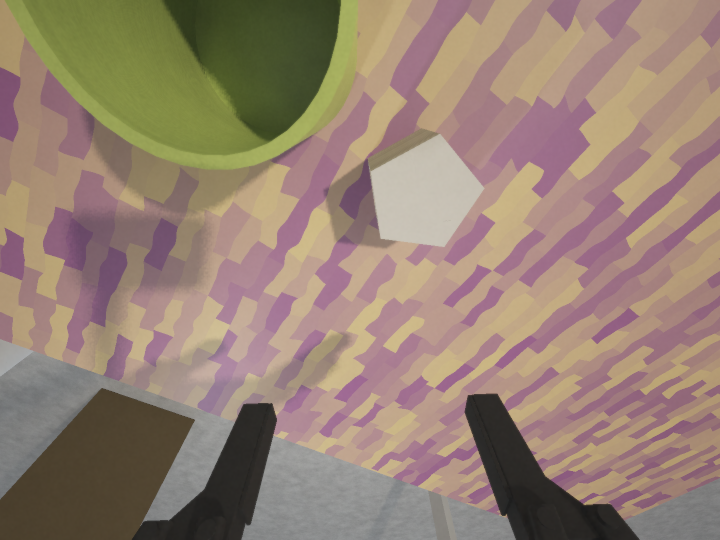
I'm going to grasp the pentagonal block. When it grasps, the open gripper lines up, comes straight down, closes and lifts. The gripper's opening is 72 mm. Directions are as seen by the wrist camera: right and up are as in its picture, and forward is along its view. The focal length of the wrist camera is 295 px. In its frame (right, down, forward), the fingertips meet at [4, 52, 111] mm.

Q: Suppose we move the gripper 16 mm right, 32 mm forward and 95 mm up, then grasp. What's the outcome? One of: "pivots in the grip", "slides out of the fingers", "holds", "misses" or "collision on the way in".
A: holds
